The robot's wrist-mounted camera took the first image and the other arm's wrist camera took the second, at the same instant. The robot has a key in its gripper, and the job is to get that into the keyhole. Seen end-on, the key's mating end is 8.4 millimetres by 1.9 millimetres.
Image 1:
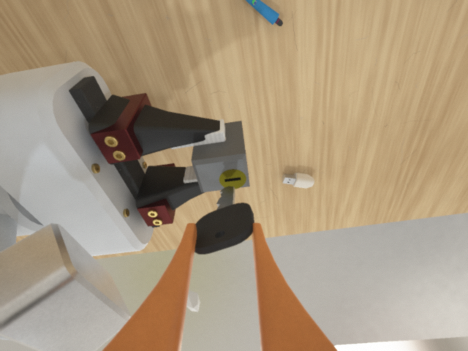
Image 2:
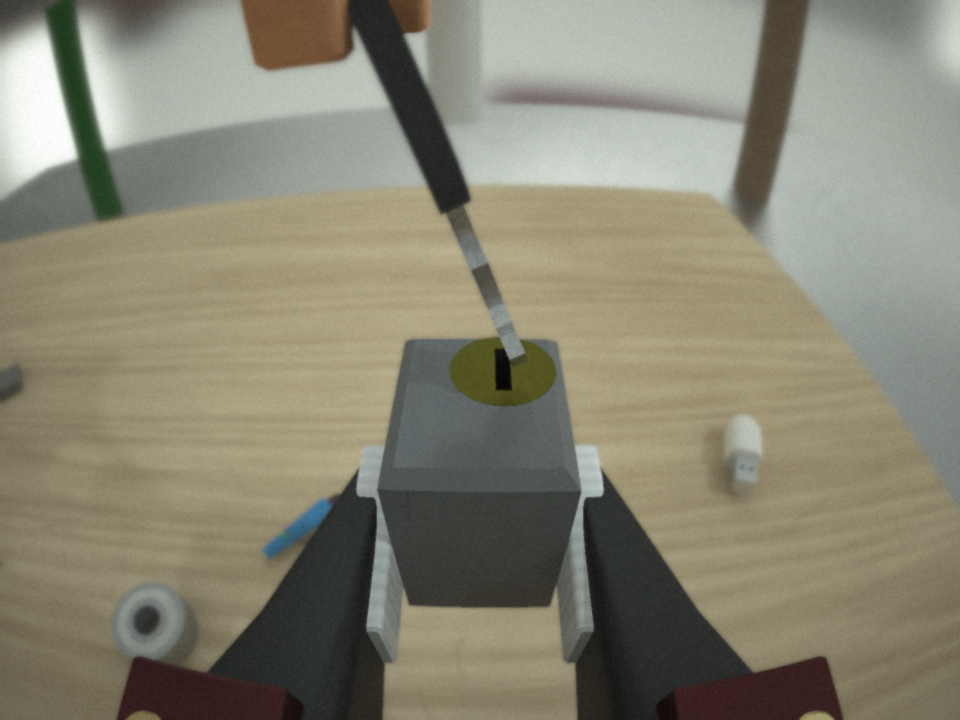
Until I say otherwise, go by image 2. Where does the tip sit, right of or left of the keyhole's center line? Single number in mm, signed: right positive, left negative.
2
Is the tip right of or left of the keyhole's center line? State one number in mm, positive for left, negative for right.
-2
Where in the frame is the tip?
[517, 358]
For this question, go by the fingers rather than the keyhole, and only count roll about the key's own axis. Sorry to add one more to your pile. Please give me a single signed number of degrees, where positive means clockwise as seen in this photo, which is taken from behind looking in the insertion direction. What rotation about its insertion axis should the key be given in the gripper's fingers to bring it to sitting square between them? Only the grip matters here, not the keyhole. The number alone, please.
22
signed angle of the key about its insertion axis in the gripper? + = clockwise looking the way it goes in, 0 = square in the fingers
-22°
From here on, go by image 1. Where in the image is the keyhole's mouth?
[232, 179]
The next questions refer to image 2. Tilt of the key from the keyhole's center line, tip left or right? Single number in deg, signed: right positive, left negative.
20
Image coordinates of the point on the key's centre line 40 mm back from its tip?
[376, 37]
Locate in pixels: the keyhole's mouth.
[502, 368]
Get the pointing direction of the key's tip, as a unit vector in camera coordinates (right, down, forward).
[0.35, 0.72, 0.60]
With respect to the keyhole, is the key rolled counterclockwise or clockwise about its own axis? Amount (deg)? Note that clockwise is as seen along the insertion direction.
counterclockwise, 13 degrees
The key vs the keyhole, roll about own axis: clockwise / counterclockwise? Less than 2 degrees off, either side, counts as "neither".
counterclockwise
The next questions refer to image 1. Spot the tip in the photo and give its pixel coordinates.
[227, 188]
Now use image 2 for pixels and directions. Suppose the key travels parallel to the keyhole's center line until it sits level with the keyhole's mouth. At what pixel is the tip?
[515, 385]
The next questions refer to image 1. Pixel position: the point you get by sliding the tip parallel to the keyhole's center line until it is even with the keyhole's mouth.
[226, 182]
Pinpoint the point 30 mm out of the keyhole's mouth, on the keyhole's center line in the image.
[234, 225]
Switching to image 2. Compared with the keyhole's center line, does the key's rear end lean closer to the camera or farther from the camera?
closer
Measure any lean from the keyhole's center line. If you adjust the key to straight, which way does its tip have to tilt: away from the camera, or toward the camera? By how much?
Toward the camera, 2 degrees
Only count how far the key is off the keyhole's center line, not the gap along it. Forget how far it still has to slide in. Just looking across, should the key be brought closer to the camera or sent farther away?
farther away
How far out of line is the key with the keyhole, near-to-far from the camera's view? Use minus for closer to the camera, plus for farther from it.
-3 mm
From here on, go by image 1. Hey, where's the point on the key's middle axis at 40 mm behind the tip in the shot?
[221, 233]
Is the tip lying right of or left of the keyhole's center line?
left
